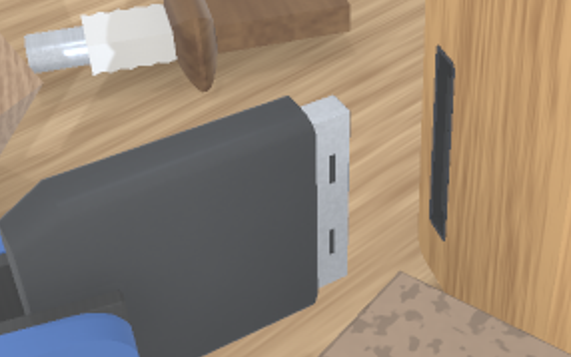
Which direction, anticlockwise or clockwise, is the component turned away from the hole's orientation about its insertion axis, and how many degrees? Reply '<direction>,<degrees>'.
clockwise,3
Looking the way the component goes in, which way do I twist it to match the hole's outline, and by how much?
Counterclockwise, 3°
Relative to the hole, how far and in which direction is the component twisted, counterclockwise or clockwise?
It's twisted 3° clockwise.
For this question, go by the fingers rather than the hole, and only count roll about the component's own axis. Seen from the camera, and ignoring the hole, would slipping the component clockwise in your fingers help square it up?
No
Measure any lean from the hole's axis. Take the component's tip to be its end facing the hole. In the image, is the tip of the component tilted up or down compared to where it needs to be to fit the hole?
up
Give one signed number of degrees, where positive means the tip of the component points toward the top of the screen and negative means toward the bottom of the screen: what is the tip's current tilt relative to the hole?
7
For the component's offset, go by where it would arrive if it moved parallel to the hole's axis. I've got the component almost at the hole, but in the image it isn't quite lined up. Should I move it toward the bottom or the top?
top
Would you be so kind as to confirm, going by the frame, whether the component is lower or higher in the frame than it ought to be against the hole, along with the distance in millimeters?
Lower, 2.4 mm
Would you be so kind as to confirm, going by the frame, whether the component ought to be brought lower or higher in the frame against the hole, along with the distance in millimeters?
Higher, 2.4 mm
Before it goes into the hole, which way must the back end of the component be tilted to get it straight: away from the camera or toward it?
The back end must be tilted 9° away from the camera.
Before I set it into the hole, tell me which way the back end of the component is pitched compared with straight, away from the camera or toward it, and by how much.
Toward the camera by 9°
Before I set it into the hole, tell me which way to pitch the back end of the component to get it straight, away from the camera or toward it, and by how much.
Away from the camera by 9°
